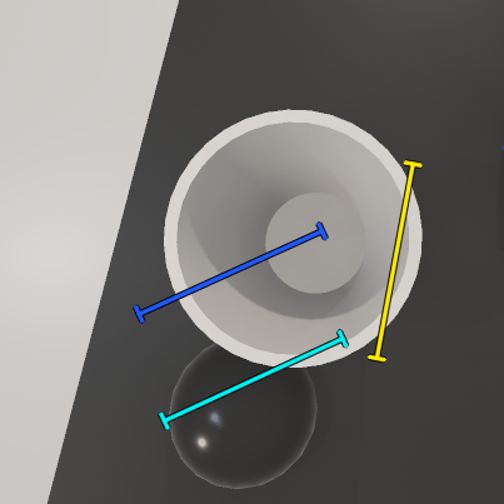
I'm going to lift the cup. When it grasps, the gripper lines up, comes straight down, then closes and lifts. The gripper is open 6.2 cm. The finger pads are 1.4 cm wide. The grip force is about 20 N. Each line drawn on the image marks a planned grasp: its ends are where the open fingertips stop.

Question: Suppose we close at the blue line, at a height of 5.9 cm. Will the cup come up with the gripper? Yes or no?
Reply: Yes
